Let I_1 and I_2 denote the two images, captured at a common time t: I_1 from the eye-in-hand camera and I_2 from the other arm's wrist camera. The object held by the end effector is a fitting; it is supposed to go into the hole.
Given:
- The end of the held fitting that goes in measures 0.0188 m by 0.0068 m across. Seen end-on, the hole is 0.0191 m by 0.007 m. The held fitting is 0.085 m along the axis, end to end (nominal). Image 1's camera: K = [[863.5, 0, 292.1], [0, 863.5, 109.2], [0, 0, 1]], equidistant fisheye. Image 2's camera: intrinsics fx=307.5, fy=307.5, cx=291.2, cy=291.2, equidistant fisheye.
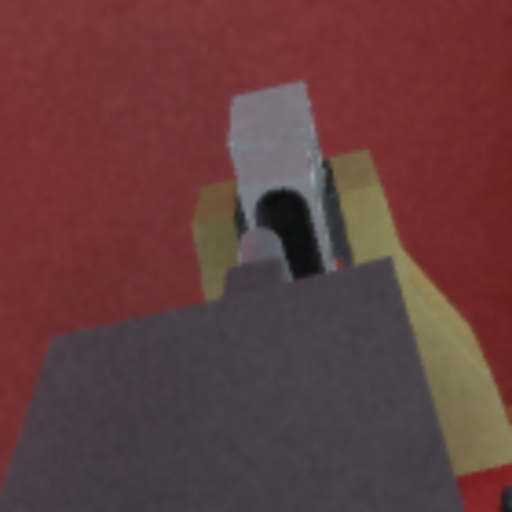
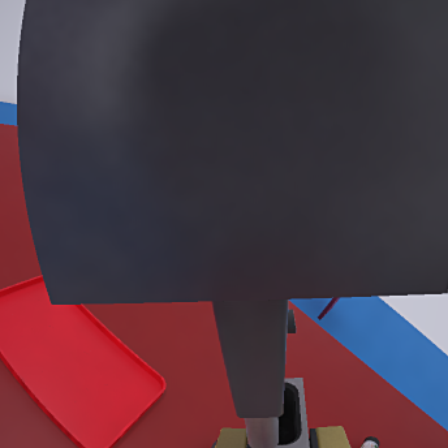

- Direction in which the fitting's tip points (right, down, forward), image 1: [-0.04, -0.34, 0.94]
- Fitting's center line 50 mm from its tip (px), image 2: (250, 193)
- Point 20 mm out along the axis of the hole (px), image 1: (296, 311)

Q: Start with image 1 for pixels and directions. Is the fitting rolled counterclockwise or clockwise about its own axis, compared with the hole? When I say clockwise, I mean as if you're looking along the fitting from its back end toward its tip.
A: Counterclockwise

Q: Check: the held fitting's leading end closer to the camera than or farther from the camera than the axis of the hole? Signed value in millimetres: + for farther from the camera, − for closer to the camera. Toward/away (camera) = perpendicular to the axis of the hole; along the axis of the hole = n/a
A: +4.8

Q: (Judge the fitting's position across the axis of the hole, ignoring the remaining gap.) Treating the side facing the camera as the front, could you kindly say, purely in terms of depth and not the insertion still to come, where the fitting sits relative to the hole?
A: Behind it
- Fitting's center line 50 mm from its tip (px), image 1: (278, 490)
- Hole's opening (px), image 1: (290, 244)
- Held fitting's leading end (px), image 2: (263, 420)
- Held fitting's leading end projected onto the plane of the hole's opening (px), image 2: (263, 423)

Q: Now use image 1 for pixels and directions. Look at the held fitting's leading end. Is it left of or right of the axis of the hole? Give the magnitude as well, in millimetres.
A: Left, 3.6 mm

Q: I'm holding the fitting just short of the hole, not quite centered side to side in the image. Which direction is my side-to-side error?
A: Leftward.
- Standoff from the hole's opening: 1.0 mm
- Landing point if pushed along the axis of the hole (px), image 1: (270, 271)

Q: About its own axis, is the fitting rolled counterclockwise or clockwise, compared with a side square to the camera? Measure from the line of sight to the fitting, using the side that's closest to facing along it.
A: Counterclockwise

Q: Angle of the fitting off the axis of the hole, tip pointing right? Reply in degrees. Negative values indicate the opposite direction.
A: 0
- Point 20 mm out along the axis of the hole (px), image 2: (280, 346)
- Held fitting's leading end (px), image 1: (270, 274)
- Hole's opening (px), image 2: (281, 410)

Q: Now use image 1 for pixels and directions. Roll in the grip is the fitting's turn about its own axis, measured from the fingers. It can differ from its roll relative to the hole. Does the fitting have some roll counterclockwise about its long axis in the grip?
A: Yes
